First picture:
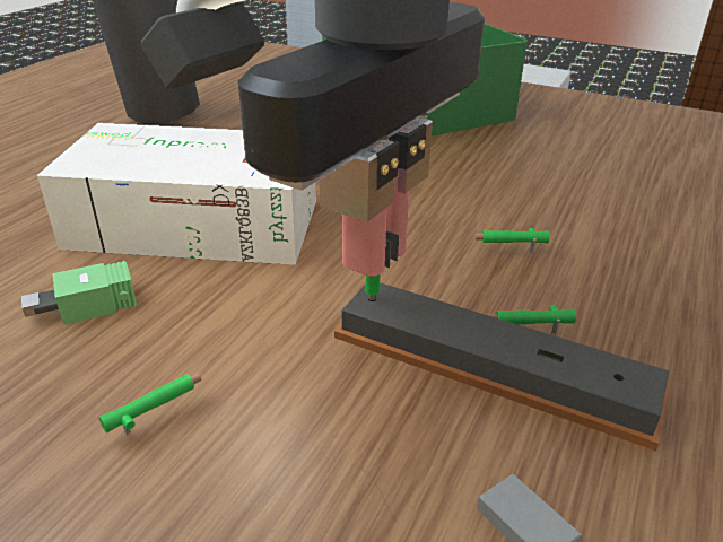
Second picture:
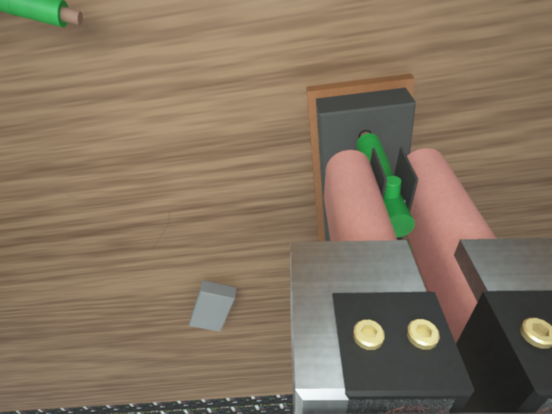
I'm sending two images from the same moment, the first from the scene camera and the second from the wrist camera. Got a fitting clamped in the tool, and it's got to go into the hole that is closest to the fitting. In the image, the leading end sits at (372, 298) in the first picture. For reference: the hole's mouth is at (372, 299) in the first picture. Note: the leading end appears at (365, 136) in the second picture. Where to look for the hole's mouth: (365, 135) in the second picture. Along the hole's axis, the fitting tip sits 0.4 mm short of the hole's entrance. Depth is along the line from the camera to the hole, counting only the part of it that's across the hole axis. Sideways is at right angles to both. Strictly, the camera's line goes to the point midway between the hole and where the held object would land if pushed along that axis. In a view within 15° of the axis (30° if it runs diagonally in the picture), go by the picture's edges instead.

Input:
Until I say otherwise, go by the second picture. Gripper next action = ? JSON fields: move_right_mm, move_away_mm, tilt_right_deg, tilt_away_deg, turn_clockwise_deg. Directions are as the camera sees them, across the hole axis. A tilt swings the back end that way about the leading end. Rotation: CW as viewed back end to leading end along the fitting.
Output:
{"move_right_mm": 0.0, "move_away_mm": 0.0, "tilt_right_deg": 0, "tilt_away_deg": 0, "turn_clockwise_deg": 0}
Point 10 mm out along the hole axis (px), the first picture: (372, 283)
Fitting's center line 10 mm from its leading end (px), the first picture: (372, 282)
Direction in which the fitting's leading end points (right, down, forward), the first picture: [-0.01, 0.83, 0.56]
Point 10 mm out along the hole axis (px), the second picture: (370, 150)
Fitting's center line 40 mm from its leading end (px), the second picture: (393, 210)
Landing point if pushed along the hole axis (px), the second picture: (365, 135)
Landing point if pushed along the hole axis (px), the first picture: (372, 299)

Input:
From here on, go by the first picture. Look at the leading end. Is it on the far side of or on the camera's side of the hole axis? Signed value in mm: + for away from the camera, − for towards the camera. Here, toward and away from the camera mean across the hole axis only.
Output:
0.0
